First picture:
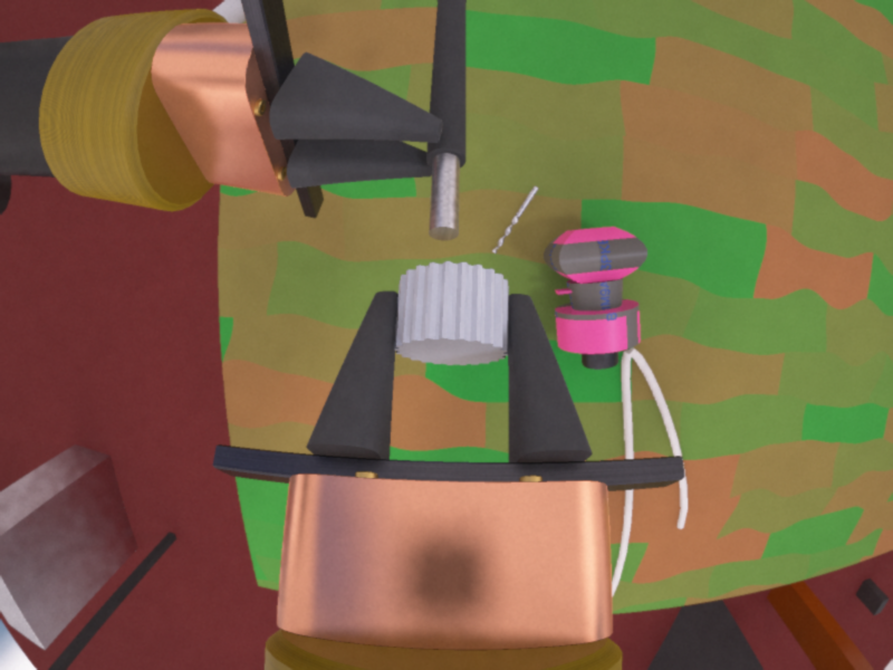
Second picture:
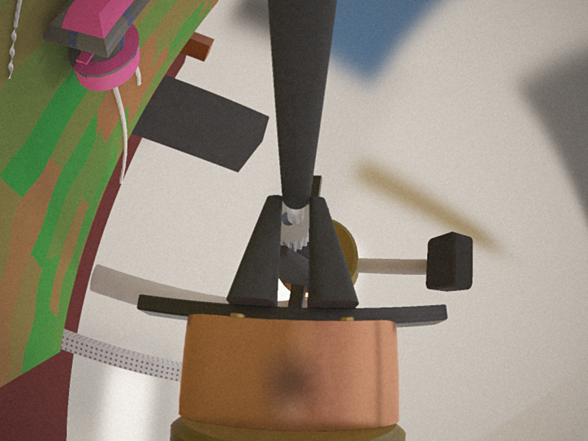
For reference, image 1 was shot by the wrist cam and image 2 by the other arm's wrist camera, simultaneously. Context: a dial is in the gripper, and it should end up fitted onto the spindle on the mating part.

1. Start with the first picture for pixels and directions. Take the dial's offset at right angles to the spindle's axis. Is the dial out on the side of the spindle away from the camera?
Yes

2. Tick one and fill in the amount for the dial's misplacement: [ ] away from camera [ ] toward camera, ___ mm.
Away from camera, 4.1 mm

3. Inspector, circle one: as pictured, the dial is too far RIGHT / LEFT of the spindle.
Right

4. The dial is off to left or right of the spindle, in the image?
Right

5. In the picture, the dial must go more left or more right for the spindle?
More left
